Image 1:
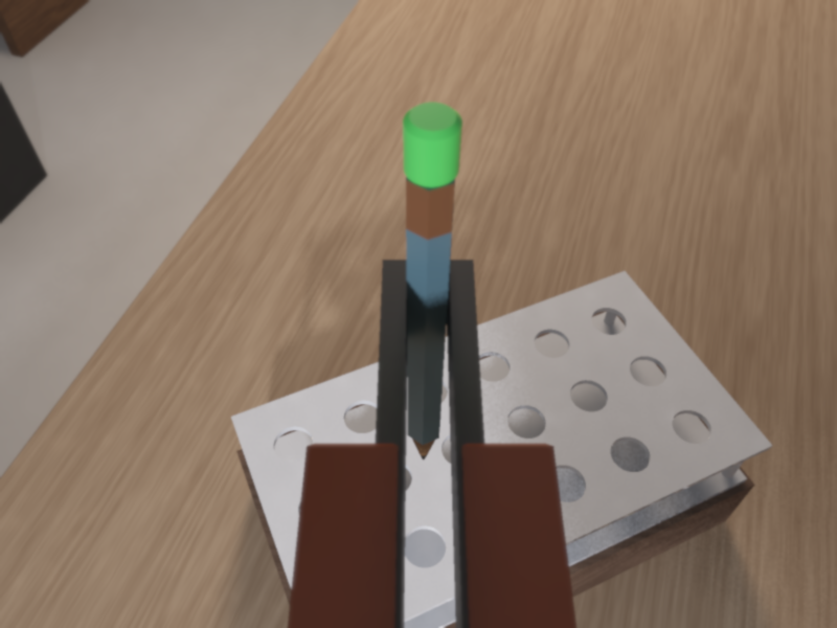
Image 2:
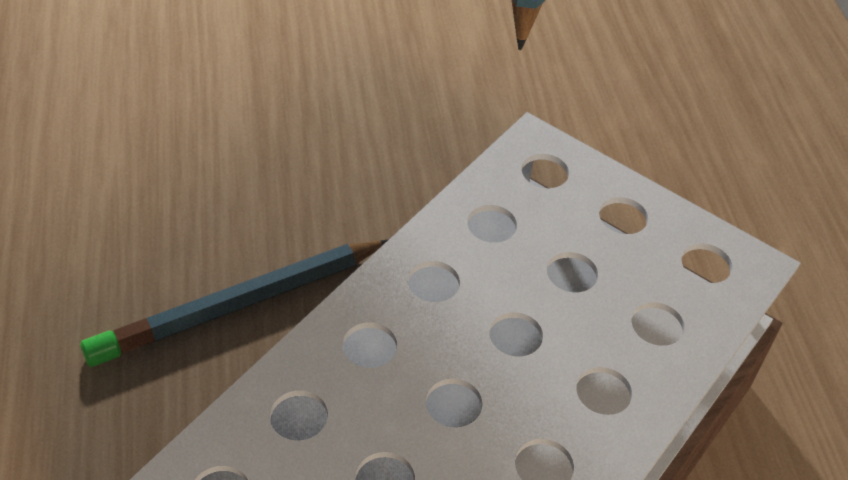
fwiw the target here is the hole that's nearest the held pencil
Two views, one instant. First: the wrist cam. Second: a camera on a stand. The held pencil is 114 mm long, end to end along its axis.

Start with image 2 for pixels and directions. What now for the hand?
It's lined up and straight, so push it straight in.
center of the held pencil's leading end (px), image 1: (423, 458)
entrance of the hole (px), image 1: (424, 546)
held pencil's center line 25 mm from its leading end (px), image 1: (424, 411)
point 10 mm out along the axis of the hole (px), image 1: (424, 535)
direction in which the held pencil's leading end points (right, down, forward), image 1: [-0.01, 0.62, 0.78]
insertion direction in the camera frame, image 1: [0.00, 0.62, 0.78]
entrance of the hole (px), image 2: (492, 223)
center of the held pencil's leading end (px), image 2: (520, 49)
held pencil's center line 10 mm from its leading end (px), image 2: (524, 17)
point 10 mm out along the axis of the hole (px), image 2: (495, 200)
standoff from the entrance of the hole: 65.9 mm
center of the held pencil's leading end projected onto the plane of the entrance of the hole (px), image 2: (493, 220)
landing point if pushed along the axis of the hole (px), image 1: (421, 548)

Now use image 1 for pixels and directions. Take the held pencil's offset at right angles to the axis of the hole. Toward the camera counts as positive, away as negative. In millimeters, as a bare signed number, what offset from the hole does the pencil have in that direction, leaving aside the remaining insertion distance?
0.7

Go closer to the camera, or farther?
Farther.
